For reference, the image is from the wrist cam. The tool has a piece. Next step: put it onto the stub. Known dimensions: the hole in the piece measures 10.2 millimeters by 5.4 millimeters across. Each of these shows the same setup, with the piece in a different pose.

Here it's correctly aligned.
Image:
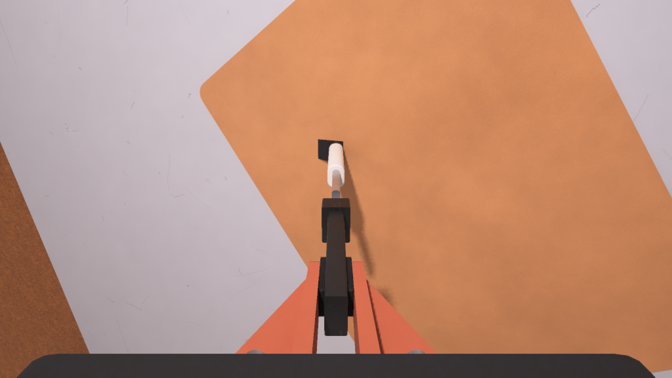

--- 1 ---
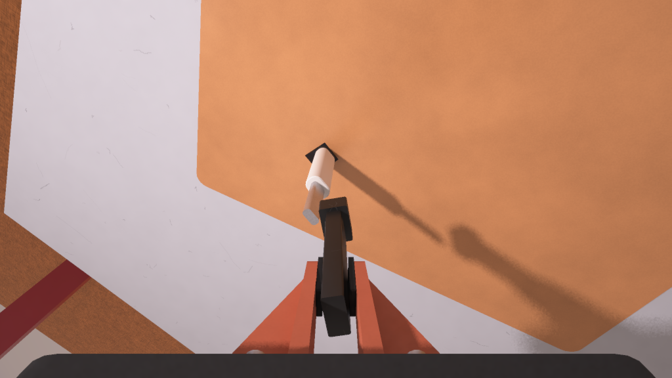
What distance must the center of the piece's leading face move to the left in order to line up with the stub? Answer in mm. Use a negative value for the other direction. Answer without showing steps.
11.9

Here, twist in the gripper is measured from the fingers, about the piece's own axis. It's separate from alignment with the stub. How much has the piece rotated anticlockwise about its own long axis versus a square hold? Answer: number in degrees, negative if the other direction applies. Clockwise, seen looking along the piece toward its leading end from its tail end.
10

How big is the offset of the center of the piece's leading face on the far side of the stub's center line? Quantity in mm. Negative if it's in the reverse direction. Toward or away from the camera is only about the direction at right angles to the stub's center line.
-4.3

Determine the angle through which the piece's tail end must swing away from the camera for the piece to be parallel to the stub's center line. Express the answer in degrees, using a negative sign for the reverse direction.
3
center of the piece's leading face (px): (335, 215)
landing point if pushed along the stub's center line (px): (336, 213)

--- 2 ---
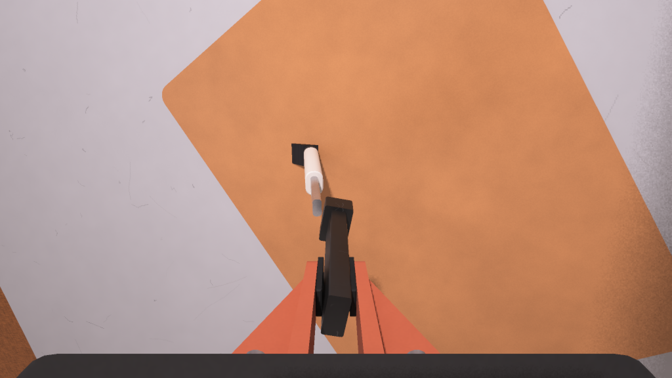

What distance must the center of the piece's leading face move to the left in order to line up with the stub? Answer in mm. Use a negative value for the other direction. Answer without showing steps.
8.6

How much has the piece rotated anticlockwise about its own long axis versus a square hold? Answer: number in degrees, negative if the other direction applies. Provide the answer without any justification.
-10

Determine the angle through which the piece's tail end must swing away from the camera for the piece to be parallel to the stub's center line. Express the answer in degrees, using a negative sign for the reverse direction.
1
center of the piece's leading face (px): (336, 215)
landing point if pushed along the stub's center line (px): (333, 205)

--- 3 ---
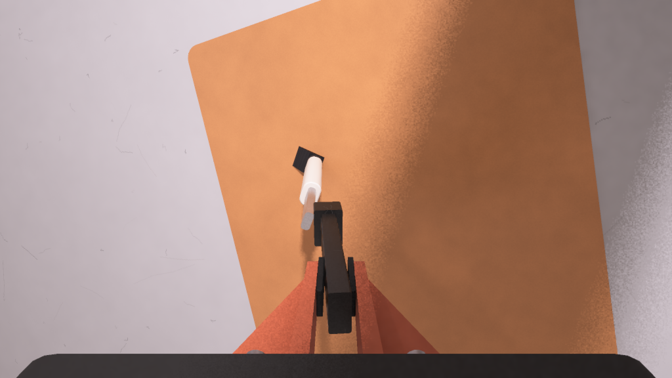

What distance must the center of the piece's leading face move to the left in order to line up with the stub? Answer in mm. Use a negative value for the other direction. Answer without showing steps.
9.6

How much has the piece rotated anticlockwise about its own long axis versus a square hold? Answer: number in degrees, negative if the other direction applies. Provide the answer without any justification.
0

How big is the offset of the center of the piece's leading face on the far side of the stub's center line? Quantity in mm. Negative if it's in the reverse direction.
-2.0

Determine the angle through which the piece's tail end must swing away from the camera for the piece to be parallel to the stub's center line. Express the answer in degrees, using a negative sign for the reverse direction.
2
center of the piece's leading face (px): (327, 218)
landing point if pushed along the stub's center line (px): (327, 218)

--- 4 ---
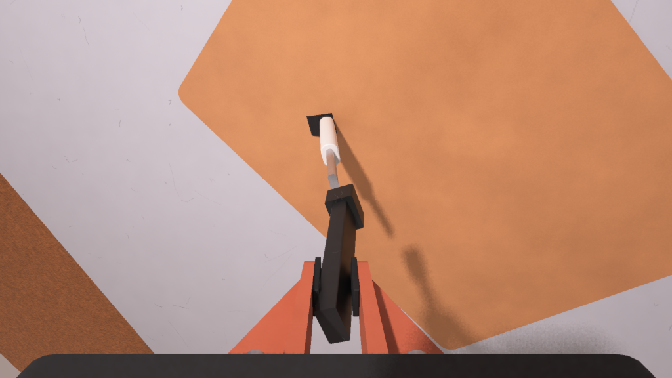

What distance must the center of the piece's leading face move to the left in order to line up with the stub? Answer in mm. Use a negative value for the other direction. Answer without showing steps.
4.8

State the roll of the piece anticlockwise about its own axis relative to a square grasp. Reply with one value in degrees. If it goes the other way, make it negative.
19

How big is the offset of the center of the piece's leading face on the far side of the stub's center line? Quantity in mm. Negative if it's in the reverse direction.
-0.2

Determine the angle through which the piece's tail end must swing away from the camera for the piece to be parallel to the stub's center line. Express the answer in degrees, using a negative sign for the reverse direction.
0
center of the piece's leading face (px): (345, 202)
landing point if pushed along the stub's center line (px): (342, 180)
